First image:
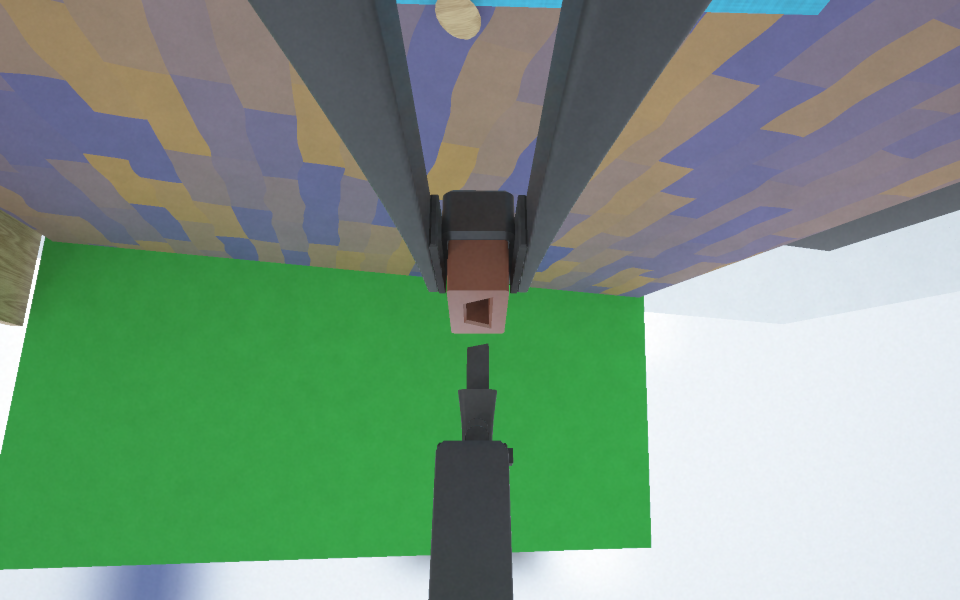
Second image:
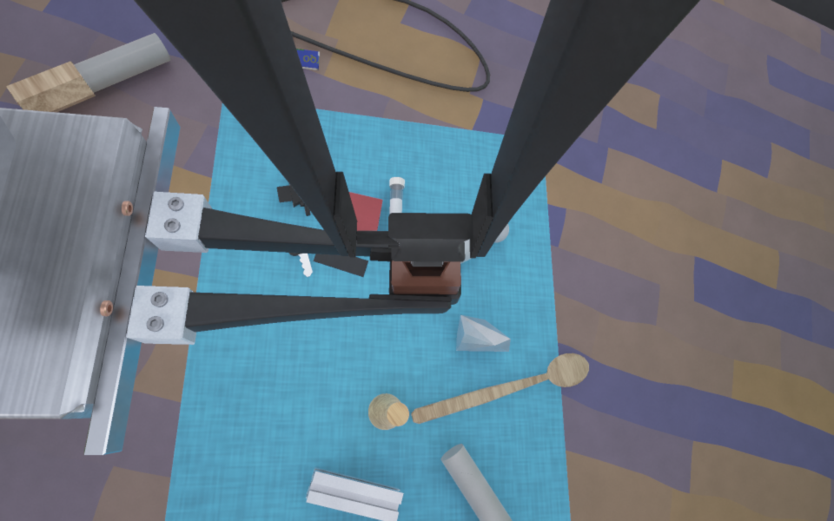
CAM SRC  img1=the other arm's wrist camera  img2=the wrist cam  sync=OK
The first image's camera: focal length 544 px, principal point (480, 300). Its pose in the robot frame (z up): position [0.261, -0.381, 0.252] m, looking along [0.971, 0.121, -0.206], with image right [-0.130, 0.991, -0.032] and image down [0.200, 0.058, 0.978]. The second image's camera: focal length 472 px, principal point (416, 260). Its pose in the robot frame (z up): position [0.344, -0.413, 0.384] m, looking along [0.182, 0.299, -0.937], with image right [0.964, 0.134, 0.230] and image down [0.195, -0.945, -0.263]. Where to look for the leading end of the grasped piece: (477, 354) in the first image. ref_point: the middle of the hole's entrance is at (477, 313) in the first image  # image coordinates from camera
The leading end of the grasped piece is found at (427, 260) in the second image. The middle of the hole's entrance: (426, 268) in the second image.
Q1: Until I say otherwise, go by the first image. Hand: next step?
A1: It's lined up and straight, so guide it straight in.
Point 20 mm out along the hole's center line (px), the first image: (477, 404)
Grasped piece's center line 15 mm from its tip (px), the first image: (477, 425)
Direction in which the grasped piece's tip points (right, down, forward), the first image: [0.00, -0.91, 0.42]
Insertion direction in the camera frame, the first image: [0.00, -0.91, 0.42]
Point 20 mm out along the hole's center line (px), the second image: (428, 250)
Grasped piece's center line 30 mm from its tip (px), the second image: (430, 226)
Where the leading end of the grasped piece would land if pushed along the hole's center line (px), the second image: (426, 268)
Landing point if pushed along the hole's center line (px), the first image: (477, 313)
